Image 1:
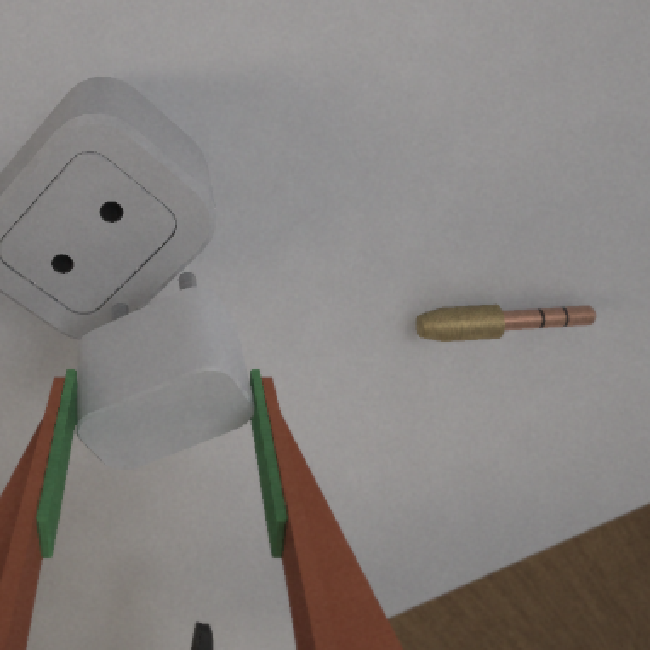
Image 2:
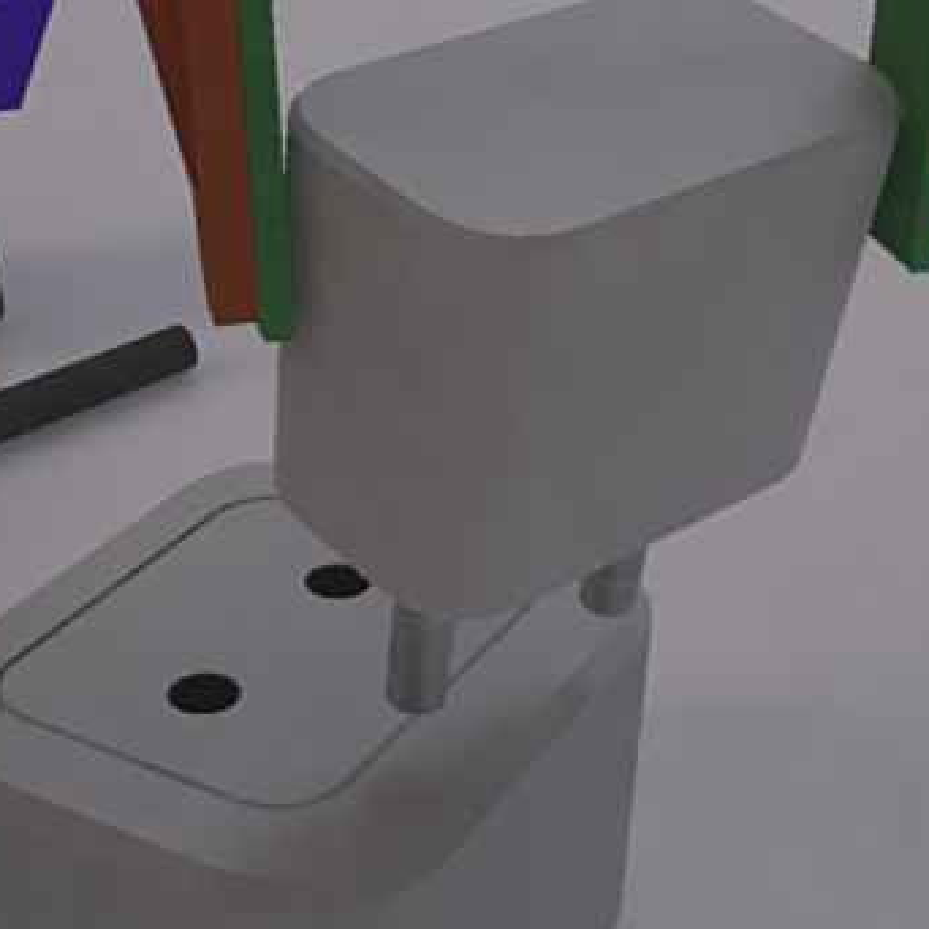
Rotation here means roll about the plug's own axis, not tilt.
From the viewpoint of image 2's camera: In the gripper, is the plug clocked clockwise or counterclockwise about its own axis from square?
counterclockwise

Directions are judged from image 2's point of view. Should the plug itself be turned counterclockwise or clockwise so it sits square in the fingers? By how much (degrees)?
28° clockwise

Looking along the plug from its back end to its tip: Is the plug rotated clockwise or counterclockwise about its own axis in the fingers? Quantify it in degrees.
28° counterclockwise

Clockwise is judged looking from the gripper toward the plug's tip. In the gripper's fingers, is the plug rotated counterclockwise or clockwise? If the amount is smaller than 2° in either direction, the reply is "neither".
counterclockwise
